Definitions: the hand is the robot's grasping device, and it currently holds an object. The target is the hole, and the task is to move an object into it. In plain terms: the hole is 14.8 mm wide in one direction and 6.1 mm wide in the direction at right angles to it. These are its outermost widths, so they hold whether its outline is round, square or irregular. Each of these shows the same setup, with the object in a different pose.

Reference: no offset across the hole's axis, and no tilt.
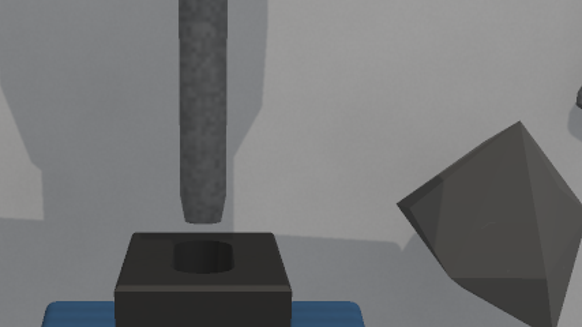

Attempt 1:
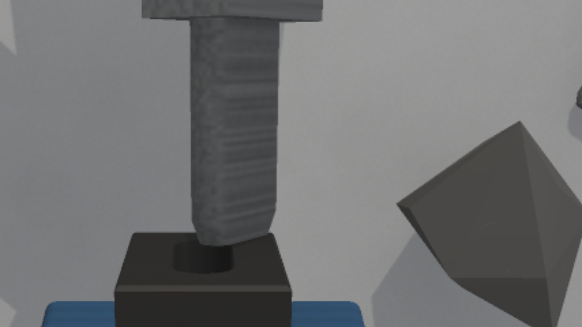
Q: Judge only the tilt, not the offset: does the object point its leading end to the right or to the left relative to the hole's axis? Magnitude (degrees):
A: 0°

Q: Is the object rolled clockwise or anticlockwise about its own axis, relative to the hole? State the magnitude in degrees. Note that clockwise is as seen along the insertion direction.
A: 34° clockwise

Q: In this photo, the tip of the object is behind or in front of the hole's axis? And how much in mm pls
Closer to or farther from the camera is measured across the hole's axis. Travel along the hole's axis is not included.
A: 7 mm behind

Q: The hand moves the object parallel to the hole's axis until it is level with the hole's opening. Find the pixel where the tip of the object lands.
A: (235, 241)

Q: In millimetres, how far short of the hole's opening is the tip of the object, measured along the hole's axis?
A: 0 mm

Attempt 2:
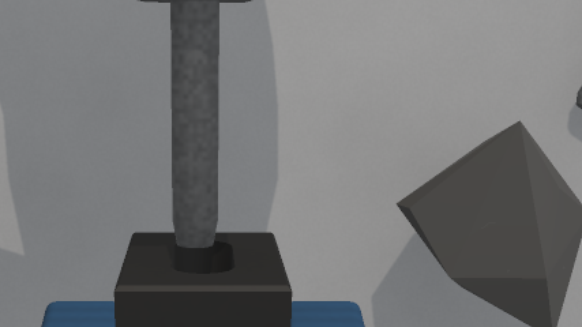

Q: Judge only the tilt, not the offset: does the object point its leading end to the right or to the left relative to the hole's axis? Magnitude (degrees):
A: 0°

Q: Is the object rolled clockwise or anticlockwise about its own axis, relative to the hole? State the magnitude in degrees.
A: 0°

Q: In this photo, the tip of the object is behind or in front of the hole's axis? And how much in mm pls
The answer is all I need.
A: 0 mm

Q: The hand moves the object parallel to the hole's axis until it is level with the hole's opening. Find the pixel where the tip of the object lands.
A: (195, 256)

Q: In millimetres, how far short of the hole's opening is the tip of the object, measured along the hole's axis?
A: 2 mm

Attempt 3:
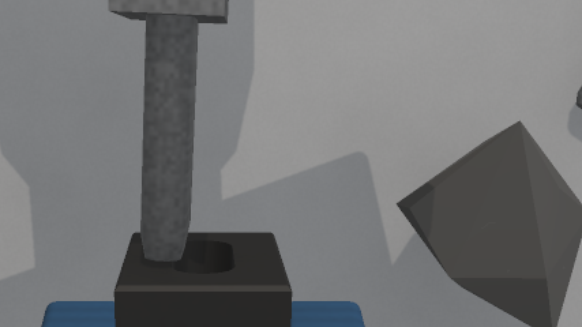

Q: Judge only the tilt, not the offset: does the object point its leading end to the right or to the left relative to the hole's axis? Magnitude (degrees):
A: 3° left

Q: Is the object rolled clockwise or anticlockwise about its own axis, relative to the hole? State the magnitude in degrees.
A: 2° clockwise

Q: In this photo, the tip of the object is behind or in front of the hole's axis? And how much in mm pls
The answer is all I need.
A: 0 mm

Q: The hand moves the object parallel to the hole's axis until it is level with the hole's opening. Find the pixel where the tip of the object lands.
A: (165, 256)

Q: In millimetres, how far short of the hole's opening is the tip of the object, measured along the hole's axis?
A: 1 mm

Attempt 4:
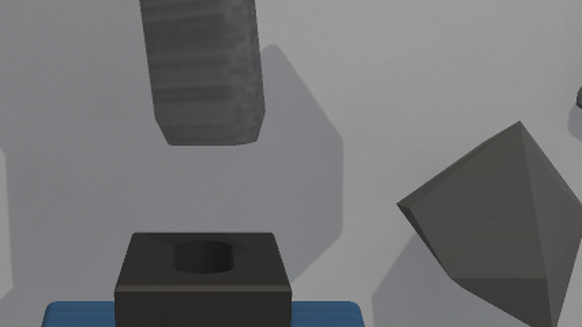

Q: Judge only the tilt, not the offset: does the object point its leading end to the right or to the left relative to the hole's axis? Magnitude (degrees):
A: 7° right

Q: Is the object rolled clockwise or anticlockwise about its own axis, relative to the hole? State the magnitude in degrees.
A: 43° anticlockwise

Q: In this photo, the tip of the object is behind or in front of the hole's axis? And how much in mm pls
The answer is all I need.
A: 3 mm in front

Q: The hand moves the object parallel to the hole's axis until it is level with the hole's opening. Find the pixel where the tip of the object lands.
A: (211, 263)

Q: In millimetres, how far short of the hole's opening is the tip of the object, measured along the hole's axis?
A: 11 mm

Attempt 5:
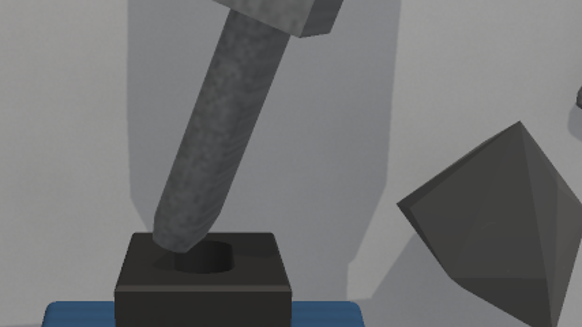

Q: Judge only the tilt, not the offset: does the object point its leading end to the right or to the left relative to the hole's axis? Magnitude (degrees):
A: 21° left

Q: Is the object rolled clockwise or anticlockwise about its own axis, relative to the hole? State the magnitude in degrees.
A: 14° clockwise

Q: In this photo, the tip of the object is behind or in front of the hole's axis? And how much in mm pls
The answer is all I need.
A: 2 mm in front

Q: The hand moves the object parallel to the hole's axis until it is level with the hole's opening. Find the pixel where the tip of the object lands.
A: (180, 261)

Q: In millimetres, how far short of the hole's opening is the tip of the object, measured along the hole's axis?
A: 2 mm

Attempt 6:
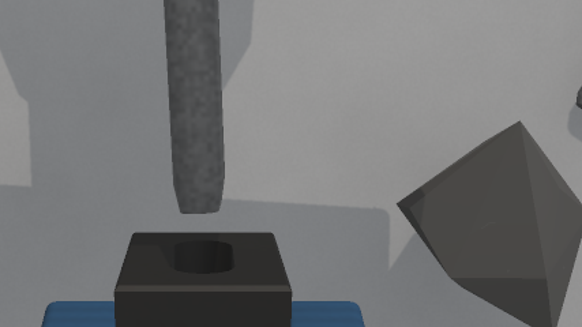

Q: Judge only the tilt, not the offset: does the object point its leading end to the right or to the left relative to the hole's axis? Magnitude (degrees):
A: 3° right

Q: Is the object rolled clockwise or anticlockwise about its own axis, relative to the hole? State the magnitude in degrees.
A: 3° clockwise

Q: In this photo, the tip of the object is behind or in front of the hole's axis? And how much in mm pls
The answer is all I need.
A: 6 mm in front

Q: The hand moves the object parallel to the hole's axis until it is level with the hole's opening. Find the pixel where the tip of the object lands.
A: (201, 269)

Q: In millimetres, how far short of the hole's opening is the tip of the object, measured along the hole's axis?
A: 6 mm

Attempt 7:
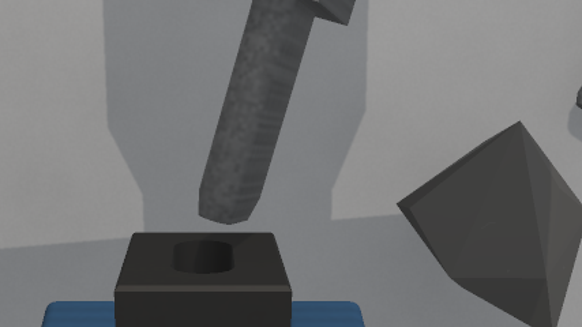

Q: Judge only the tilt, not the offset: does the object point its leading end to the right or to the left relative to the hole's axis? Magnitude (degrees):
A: 16° left

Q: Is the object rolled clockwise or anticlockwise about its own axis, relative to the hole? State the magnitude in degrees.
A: 17° clockwise

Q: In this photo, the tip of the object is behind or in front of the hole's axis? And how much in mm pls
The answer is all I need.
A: 5 mm behind

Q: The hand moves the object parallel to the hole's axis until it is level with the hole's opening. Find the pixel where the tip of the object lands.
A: (223, 244)

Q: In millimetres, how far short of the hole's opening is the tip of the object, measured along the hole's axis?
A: 3 mm
